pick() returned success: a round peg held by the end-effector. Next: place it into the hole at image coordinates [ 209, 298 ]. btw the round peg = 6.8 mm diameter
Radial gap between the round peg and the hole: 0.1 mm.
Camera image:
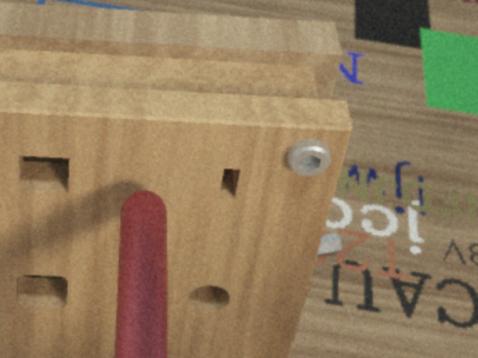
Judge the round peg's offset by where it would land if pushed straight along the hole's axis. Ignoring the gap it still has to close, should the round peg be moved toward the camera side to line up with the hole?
No
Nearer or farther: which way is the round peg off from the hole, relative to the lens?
Nearer
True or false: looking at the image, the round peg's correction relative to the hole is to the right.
True
